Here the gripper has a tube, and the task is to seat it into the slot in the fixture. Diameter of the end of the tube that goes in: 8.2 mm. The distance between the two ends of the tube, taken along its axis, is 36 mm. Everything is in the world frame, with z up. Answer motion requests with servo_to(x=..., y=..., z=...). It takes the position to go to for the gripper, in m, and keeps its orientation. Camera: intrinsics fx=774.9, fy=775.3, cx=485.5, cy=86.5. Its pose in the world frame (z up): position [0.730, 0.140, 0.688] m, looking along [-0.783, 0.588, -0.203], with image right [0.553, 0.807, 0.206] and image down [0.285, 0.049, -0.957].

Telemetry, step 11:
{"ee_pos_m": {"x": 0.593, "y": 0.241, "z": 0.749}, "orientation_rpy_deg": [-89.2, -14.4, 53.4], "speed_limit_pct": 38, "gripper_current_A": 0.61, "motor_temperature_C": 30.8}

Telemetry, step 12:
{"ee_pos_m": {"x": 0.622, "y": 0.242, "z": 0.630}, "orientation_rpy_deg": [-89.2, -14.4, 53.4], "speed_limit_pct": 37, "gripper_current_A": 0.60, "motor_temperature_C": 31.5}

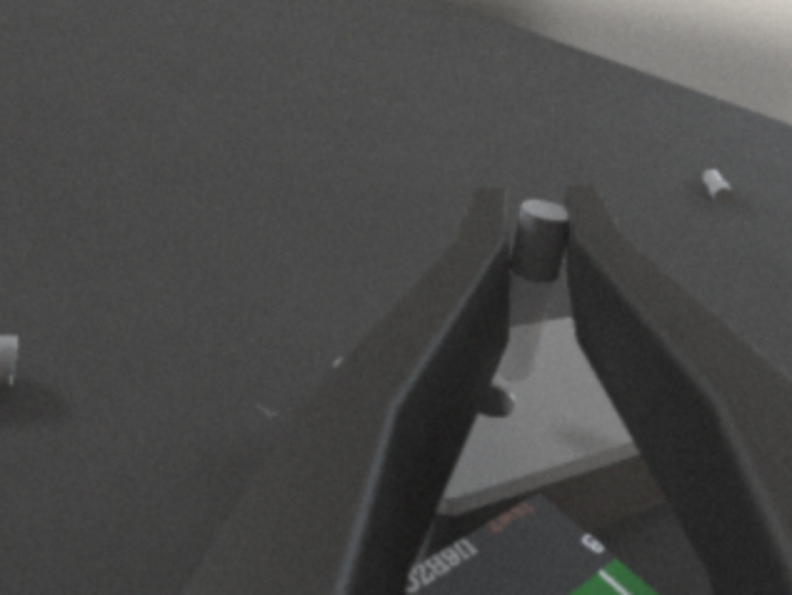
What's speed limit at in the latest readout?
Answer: 37%
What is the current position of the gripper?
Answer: {"x": 0.622, "y": 0.242, "z": 0.630}
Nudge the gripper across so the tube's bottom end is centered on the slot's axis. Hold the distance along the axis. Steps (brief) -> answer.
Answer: Now at {"x": 0.622, "y": 0.242, "z": 0.630}
Move by {"x": -0.003, "y": -0.001, "z": 0.000}
x: 0.622 - 0.003 = 0.619
y: 0.242 - 0.001 = 0.241
z: 0.630 + 0.000 = 0.630
Answer: servo_to(x=0.619, y=0.241, z=0.630)
